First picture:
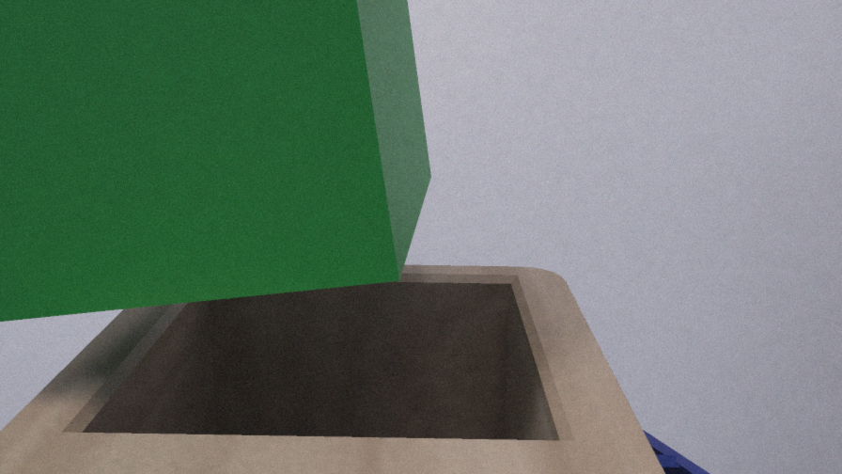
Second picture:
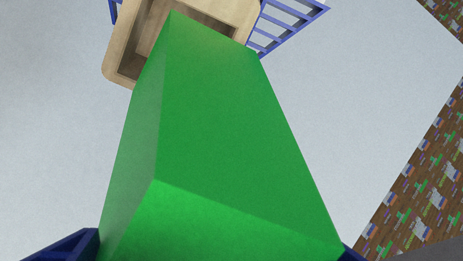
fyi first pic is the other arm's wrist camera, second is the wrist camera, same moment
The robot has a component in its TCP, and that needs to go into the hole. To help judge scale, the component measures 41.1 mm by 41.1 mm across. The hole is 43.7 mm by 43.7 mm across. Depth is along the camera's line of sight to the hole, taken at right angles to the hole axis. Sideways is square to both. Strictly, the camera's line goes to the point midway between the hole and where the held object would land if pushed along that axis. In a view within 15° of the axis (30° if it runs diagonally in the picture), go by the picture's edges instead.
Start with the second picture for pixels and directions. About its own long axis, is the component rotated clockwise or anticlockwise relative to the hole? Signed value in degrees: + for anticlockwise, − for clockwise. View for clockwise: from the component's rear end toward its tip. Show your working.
Across its tip, its midline runs from (151,50) to (233,89)
Matched to the hole, that would run from (149,54) to (235,86)
So it's rolled about 4° clockwise
=> -4
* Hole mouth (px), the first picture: (343,334)
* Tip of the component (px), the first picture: (240,236)
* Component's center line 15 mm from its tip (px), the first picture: (213,105)
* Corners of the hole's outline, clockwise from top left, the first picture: (206,272), (511,277), (561,434), (77,426)
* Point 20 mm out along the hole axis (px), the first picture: (341,166)
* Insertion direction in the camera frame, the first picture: [-0.01, 0.96, 0.27]
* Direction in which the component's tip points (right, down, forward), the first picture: [0.14, 0.95, 0.27]
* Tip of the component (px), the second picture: (193,70)
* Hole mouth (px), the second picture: (174,51)
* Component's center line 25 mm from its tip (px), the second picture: (195,93)
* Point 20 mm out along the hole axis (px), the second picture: (166,64)
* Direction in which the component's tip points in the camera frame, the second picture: [-0.09, -0.48, 0.87]
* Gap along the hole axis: 11.5 mm
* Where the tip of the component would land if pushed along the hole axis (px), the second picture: (196,63)
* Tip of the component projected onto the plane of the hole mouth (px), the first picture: (245,330)
